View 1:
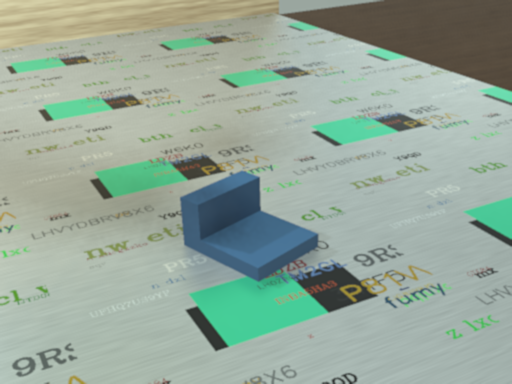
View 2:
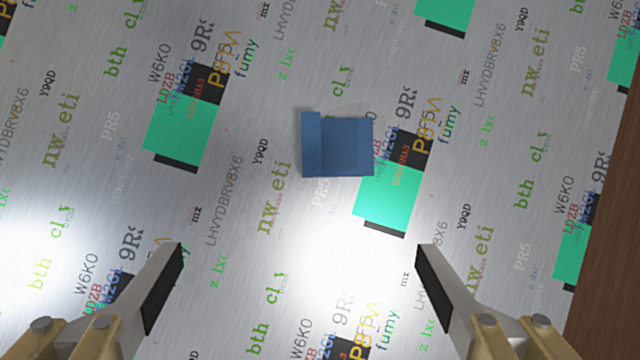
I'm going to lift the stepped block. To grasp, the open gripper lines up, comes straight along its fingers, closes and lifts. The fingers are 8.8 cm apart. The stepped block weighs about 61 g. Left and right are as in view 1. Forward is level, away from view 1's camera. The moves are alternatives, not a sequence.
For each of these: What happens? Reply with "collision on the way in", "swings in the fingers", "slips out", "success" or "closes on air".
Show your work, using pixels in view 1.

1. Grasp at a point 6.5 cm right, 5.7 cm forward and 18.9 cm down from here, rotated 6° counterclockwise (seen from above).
Open fingertips: (193, 173) and (287, 204)
Their height above the table: 2.8 cm
Way in: clear.
The fingers overlap it by 1.2 cm from their tips.
Width at the pads: 1.7 cm
Once gripped, the pads press on it head-on.
Weight: about 61 g
Center of mass: (238, 225)
The pads can hold that.
Answer: success

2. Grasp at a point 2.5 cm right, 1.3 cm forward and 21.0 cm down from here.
Open fingertips: (137, 225) and (220, 271)
Their height above the table: 0.7 cm
Way in: clear.
Between the pads: nothing. They close 0.8 cm to the side of it.
Answer: closes on air

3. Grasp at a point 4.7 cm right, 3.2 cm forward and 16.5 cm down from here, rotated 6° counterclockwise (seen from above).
Open fingertips: (161, 156) and (258, 187)
Their height above the table: 5.2 cm
Way in: clear.
Between the pads: nothing. They close 1.5 cm short of it.
Answer: closes on air

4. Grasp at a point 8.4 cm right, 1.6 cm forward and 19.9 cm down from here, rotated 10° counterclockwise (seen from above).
Open fingertips: (213, 212) and (323, 245)
Their height above the table: 1.7 cm
Way in: a finger hits the stepped block at (196, 195).
Answer: collision on the way in

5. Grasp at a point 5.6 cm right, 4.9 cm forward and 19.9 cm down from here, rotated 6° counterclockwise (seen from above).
Open fingertips: (180, 191) and (273, 224)
Their height above the table: 1.8 cm
Way in: clear.
The fingers overlap it by 2.3 cm from their tips.
Width at the pads: 1.8 cm
Once gripped, the pads press on it head-on.
Weight: about 61 g
Center of mass: (238, 225)
The pads can hold that.
Answer: success
